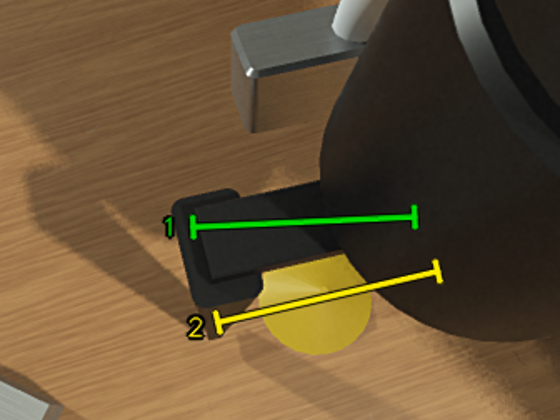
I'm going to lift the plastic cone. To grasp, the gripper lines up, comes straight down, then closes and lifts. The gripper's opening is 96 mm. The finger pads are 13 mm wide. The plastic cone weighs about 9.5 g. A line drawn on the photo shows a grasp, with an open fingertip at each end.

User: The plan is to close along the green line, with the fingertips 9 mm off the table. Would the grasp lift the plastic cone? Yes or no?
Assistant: No
